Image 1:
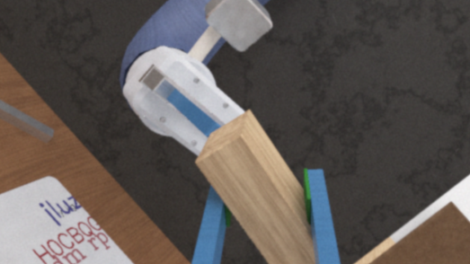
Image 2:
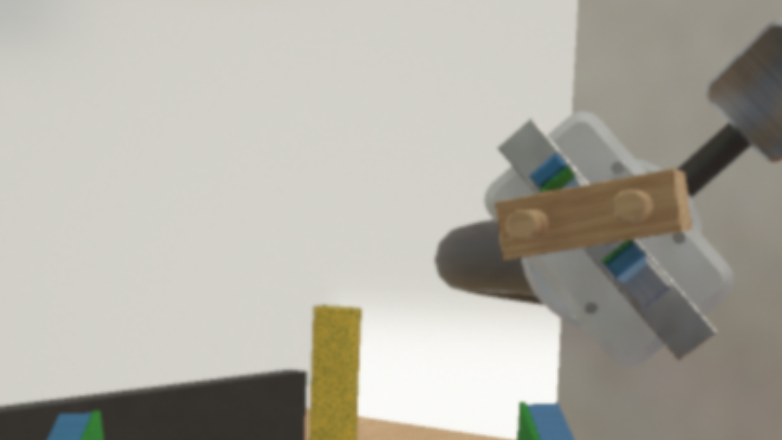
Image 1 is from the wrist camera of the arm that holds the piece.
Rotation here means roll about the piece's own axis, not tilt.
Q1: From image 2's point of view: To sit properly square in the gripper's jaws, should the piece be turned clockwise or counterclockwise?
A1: Counterclockwise

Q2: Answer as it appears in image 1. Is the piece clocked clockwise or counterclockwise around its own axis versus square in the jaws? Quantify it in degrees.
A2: Counterclockwise, 31 deg

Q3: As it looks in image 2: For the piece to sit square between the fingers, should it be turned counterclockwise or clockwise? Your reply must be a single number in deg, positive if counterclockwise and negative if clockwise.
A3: 31

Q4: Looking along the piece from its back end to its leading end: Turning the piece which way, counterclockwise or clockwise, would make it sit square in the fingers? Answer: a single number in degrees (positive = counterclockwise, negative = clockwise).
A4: -31
